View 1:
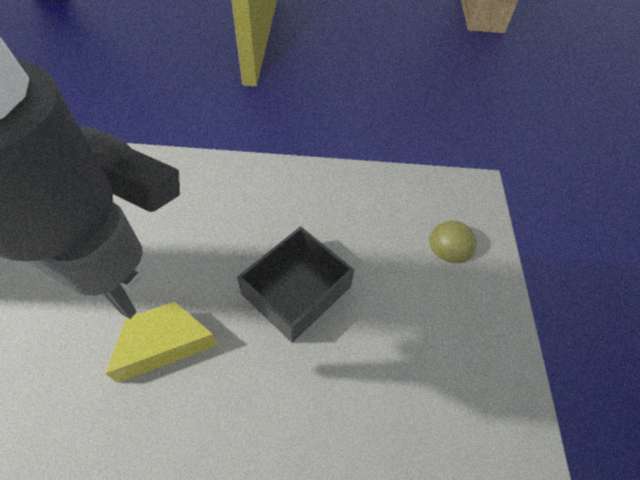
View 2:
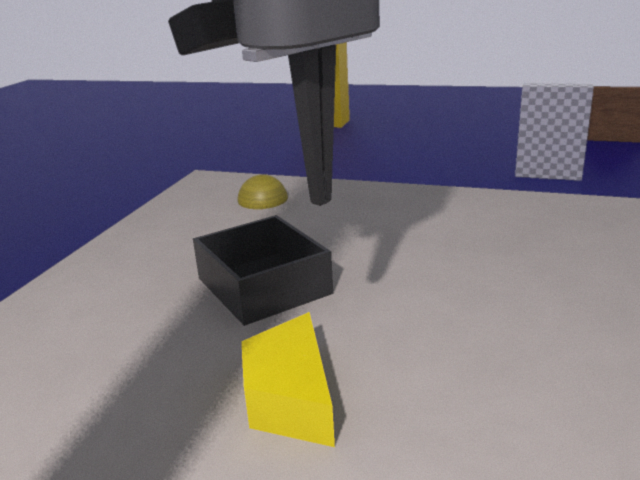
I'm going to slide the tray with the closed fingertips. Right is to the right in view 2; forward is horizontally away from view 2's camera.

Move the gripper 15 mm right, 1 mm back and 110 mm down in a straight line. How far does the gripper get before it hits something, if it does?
All the way
